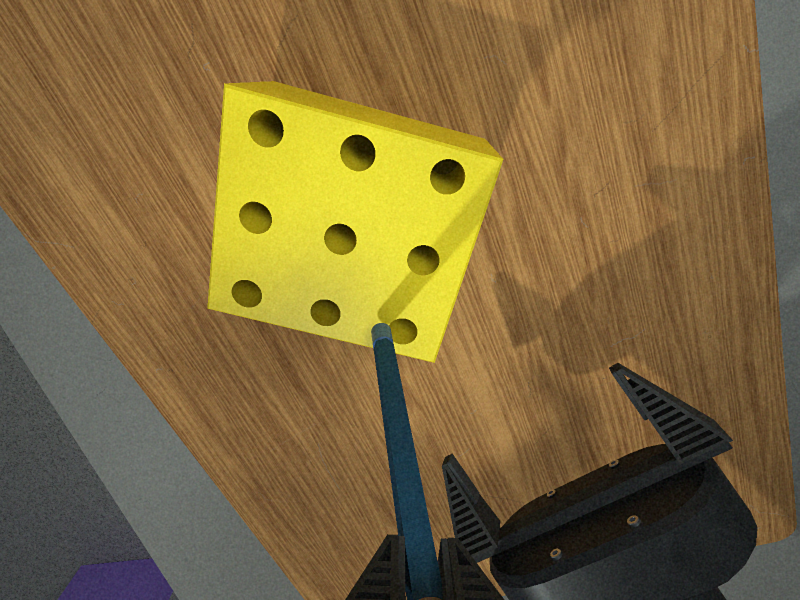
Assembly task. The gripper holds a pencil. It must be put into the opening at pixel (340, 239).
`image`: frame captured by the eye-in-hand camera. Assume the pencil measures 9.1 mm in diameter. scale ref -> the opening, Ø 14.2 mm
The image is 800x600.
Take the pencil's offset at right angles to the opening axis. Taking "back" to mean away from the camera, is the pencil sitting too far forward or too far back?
too far back
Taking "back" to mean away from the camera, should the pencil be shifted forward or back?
forward
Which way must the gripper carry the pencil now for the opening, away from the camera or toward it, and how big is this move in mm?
Toward the camera, 34 mm.
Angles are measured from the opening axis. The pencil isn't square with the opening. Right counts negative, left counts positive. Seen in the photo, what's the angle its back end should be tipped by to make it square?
10°
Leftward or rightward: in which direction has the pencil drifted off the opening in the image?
Rightward
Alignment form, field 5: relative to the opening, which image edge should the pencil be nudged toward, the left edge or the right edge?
Left edge
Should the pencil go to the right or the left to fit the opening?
It should go to the left.
